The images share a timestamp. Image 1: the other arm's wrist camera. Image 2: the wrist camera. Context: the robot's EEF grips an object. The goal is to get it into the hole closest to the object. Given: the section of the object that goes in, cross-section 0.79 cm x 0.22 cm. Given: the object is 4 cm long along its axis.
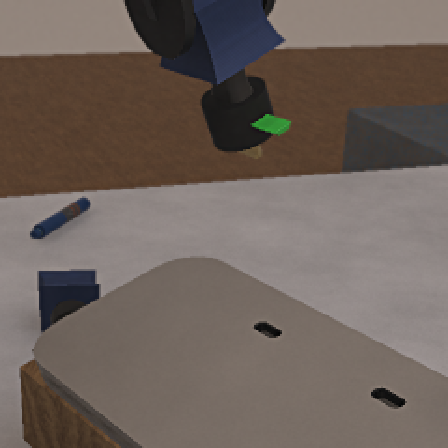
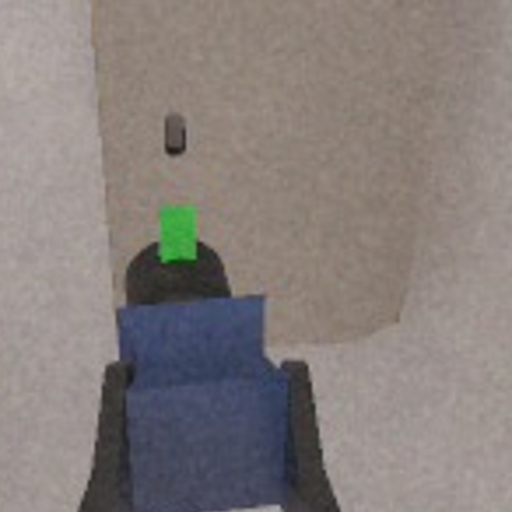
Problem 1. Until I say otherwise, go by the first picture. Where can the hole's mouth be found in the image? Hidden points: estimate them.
(267, 329)
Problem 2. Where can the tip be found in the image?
(250, 153)
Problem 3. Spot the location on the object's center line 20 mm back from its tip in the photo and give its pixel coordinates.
(227, 74)
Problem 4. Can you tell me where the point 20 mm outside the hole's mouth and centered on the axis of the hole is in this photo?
(254, 267)
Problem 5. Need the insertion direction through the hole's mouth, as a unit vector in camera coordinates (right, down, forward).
[0.21, 0.75, 0.63]
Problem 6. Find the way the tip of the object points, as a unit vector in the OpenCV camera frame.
[0.30, 0.68, 0.67]
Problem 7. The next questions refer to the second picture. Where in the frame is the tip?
(171, 260)
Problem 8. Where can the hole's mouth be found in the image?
(174, 135)
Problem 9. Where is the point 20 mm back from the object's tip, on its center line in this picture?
(188, 343)
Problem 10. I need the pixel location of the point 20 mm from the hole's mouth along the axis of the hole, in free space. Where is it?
(175, 186)
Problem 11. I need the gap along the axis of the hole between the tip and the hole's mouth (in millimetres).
53
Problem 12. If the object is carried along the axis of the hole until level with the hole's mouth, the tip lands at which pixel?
(170, 103)
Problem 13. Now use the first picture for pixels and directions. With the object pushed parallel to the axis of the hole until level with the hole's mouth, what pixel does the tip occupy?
(285, 337)
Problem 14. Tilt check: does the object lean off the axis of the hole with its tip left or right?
right
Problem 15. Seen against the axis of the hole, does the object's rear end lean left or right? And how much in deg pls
5 degrees left
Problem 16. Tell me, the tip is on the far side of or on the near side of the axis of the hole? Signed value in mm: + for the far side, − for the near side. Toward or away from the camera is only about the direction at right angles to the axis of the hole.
-6
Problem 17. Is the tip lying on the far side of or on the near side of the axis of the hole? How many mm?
6 mm to the near side
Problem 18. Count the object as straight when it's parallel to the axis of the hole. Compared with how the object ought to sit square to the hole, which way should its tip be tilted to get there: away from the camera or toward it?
Toward it
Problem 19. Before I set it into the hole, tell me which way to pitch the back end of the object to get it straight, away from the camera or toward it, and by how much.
Away from the camera by 3°
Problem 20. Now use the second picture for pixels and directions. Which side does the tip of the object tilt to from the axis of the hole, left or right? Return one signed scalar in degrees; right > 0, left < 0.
-6
